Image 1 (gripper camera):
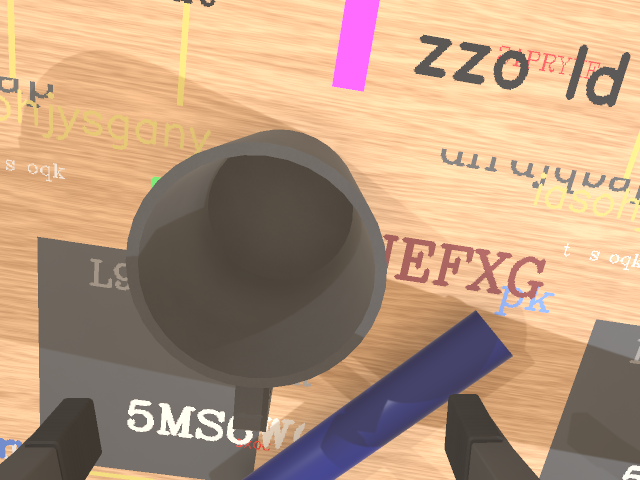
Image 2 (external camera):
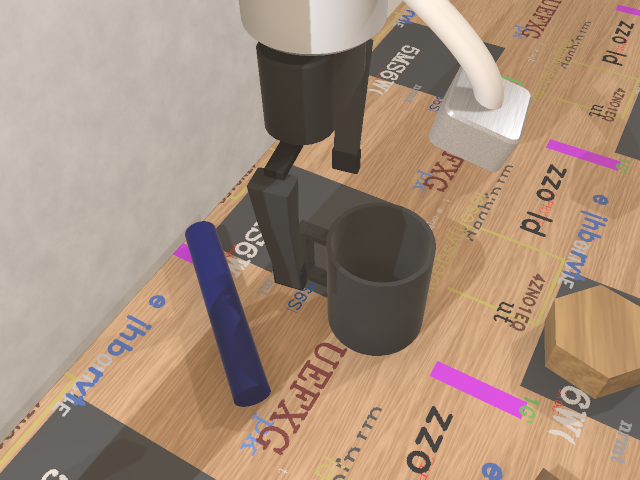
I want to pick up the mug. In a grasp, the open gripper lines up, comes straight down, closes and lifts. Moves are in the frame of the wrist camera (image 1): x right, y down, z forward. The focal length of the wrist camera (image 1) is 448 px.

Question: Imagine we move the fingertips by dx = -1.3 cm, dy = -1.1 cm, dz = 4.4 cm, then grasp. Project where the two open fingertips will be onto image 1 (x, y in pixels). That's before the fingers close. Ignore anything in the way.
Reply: (121, 351) and (381, 348)

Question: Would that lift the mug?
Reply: Yes.
